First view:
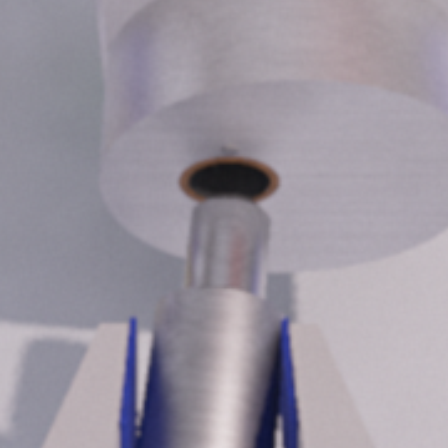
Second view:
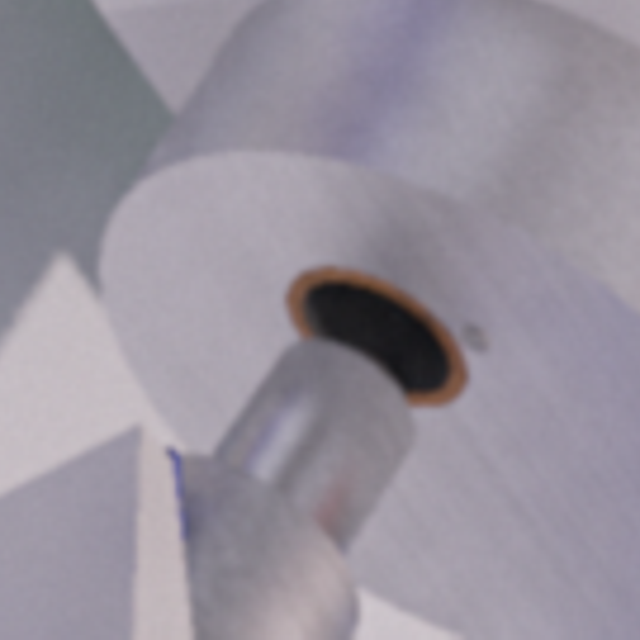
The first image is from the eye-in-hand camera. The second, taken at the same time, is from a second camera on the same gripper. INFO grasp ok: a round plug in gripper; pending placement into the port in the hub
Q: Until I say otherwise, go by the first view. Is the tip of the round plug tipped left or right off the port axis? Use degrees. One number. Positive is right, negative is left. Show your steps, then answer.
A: Tip at (232, 207)
20 mm back along its center line: (214, 367)
If it were straight, that would be at (234, 368)
The difference has a component of 19.4 px left
At about 8.9 px/mm, that's 19.4 / 8.9 = 2.2 mm
Its tail end leans asin(2.2 / 20) = 6° that way, so its tip points right
=> 6
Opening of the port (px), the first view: (229, 182)
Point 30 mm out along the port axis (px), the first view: (231, 427)
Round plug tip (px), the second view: (356, 384)
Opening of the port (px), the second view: (375, 337)
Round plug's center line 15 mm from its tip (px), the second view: (236, 566)
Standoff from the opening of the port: 3.5 mm
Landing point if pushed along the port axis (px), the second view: (378, 341)
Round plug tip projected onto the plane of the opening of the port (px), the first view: (231, 182)
